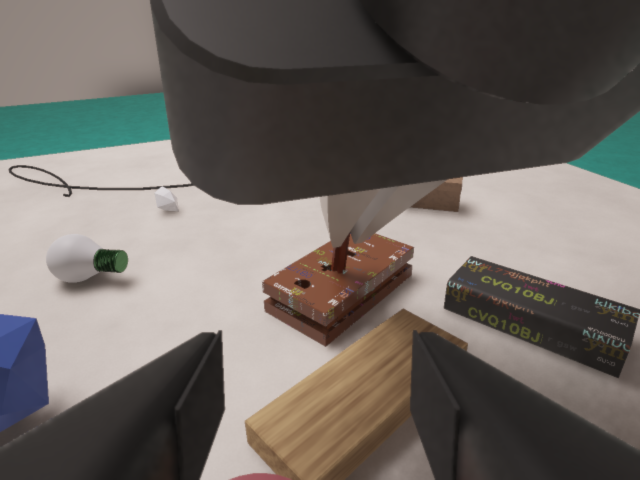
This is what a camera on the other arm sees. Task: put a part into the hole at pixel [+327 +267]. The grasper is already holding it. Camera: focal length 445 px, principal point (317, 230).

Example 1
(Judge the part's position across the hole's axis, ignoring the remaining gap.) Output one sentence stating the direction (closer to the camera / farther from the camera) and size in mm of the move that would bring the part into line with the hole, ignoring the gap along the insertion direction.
Move it 4.1 mm farther from the camera.
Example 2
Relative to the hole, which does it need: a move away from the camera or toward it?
away
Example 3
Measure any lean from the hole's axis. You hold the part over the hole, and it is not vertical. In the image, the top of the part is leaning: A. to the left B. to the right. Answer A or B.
B
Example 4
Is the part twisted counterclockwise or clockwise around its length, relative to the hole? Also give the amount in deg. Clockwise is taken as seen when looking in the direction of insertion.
Unclear from this view: probably between 44° clockwise and 11° clockwise. I'd look again from closer, or from another side.
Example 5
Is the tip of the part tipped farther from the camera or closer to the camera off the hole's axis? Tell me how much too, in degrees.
4° farther
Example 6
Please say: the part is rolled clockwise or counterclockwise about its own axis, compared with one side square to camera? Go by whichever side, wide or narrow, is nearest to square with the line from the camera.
Counterclockwise
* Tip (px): (338, 269)
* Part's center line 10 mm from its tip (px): (340, 253)
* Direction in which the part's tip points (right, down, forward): [-0.07, 0.85, 0.52]
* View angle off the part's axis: 54°
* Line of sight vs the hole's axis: 58°
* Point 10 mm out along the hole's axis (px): (327, 252)
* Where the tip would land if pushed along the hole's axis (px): (338, 272)
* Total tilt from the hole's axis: 7°
